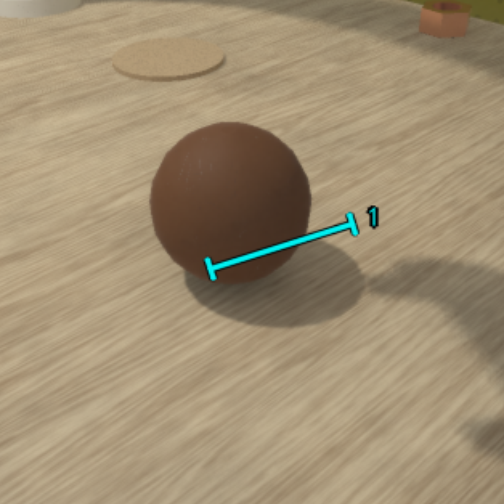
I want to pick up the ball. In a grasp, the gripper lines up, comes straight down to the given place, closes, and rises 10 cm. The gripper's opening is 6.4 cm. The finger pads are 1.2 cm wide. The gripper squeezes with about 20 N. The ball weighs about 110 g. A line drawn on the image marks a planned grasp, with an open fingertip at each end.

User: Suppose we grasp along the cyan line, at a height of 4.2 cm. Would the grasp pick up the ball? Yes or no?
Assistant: No
